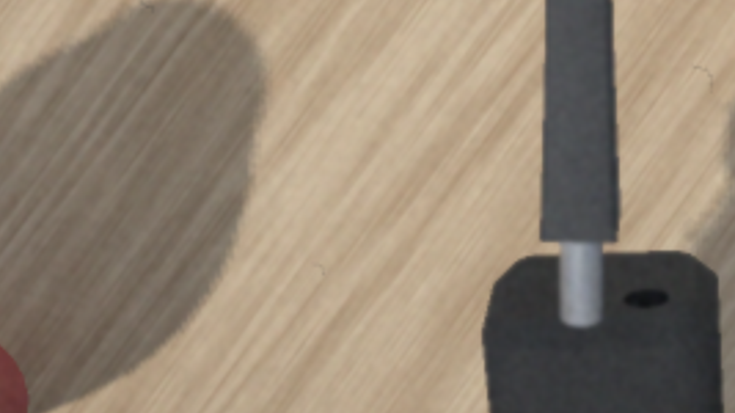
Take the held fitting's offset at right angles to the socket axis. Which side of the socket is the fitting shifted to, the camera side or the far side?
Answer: The camera side, 5.9 mm.
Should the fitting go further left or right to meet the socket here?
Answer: right
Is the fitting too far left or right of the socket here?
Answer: left
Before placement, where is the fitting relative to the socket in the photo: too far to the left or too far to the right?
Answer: It's too far to the left.
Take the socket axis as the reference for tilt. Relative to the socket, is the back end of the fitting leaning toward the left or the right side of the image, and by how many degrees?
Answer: Toward the right side, 3.5 degrees
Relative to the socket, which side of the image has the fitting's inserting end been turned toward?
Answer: Left
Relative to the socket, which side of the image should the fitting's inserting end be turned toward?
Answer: Right
